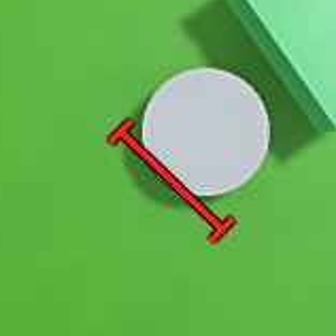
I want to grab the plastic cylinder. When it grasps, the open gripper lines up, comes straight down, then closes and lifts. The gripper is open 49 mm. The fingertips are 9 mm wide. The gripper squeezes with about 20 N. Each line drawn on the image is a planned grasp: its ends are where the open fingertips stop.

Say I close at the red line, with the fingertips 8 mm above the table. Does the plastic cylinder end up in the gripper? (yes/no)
no
